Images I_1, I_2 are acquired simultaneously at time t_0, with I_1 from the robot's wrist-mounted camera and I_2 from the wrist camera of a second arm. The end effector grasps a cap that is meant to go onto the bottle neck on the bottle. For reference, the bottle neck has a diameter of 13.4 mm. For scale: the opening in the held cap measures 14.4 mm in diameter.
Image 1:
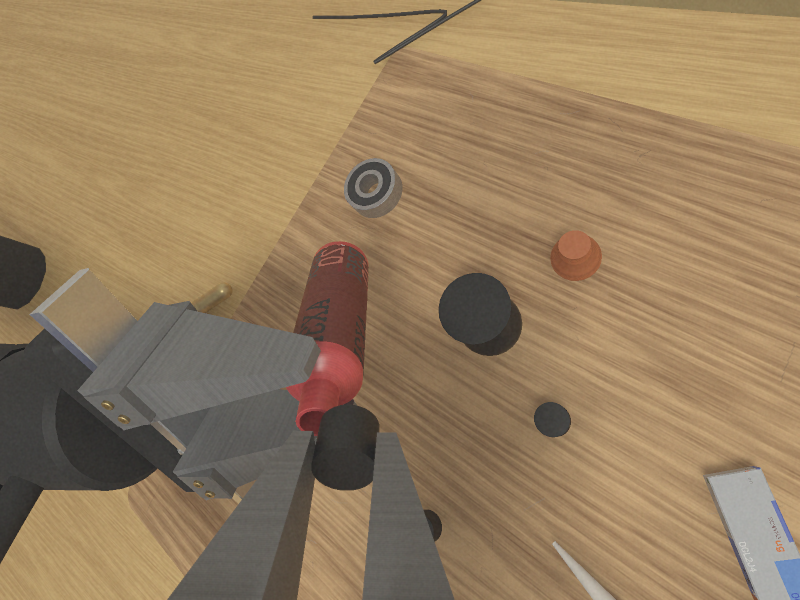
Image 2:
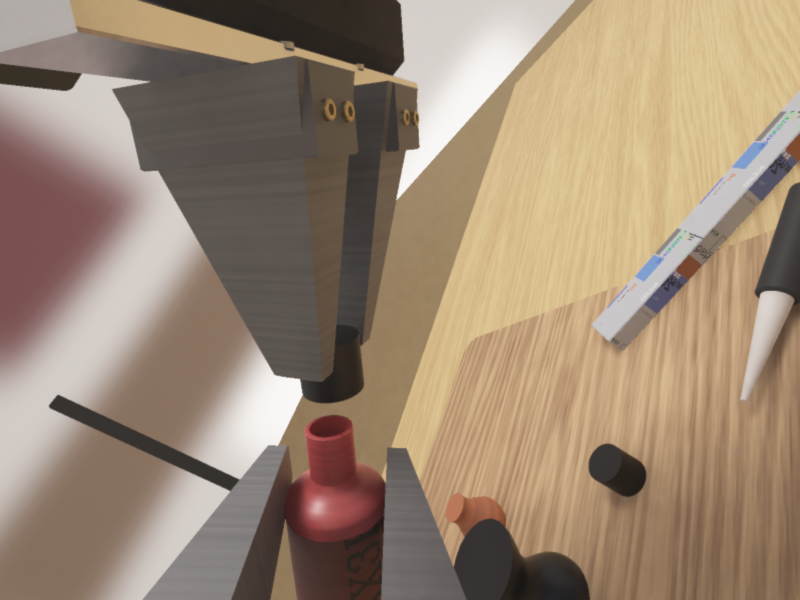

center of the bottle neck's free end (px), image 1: (315, 422)
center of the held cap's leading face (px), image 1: (349, 425)
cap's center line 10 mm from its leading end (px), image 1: (346, 450)
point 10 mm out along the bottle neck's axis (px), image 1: (312, 446)
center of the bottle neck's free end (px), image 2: (328, 426)
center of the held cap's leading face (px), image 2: (333, 387)
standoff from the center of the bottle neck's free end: 6 mm
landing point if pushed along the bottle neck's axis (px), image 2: (335, 404)
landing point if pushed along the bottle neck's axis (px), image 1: (350, 412)
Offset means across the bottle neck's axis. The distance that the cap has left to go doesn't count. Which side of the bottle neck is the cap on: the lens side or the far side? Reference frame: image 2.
the far side
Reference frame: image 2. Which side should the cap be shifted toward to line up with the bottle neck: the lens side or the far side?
the lens side
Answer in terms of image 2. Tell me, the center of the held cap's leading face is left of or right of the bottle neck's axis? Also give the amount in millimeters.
2 mm right
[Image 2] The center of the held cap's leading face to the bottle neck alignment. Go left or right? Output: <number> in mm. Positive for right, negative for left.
-2
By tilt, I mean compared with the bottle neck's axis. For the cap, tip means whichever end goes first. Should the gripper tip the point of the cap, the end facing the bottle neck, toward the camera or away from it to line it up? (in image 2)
Toward the camera
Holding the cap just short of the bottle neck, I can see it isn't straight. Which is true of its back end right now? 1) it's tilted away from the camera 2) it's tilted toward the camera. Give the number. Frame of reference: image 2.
2
